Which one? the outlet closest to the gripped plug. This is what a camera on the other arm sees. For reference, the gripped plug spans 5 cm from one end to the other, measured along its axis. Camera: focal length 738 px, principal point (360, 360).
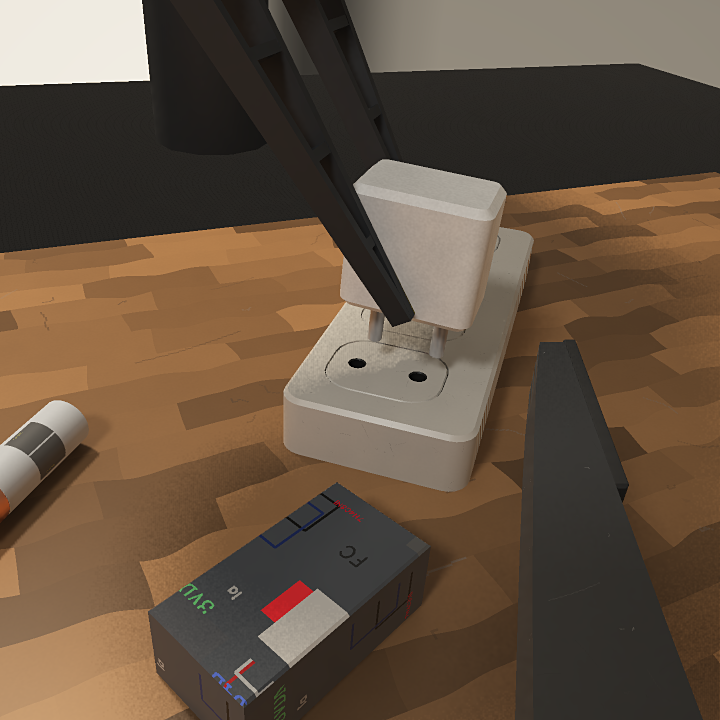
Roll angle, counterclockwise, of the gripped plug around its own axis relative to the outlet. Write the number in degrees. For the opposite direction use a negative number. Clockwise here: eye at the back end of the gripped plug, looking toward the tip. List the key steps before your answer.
Across its tip, its midline runs from (367, 337) to (442, 357)
Matched to the outlet, that would run from (367, 337) to (443, 356)
So it's rolled about 1° clockwise
Answer: -1
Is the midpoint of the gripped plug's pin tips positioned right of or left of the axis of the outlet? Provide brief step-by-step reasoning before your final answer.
Tip at (404, 347), outlet at (387, 369)
Gap along the axis ≈ 8.5 mm
Pushed straight in, it lands at (402, 370)
Its miss has a component of 15.0 px right
Scale that way ≈ 3.32 px/mm
Offset = 15.0 / 3.32 = 4.5 mm
Answer: right
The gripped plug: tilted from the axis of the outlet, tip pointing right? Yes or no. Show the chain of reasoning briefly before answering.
Tip at (404, 347)
50 mm back along its center line: (431, 184)
If it were straight, that would be at (422, 182)
The difference has a component of 8.7 px right
At about 3.88 px/mm, that's 8.7 / 3.88 = 2.2 mm
Its back end leans asin(2.2 / 50) = 3° that way, so its tip points left
Answer: no
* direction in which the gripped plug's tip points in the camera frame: [-0.10, 0.83, 0.55]
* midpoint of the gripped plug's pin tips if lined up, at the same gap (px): (389, 346)
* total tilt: 3 degrees
